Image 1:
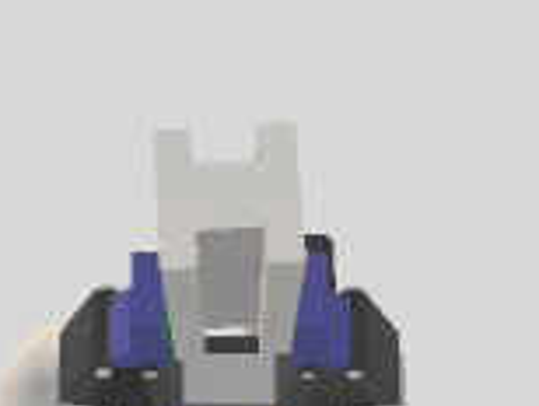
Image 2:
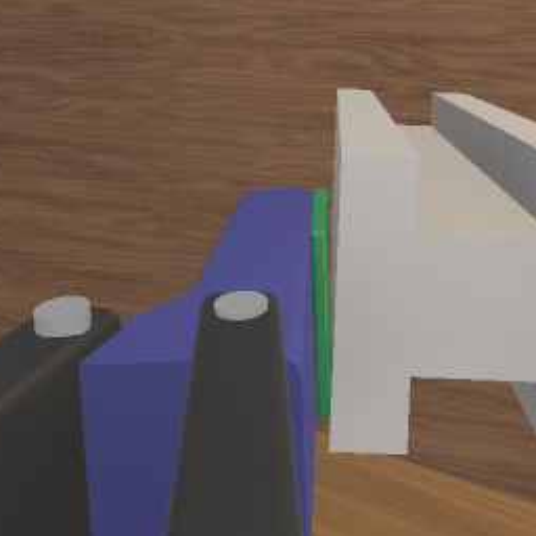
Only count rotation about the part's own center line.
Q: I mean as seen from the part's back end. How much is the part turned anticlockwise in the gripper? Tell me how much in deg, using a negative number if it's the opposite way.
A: -4
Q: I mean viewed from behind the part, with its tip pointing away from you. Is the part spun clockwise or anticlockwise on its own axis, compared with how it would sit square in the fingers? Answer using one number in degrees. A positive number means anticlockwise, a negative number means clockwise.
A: -4
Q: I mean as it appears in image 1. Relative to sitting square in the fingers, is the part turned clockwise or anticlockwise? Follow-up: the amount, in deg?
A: 4 degrees anticlockwise
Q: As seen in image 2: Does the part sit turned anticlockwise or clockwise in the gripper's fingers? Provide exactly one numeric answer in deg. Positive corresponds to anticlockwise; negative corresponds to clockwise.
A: -4
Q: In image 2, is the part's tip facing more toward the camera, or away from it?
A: Away
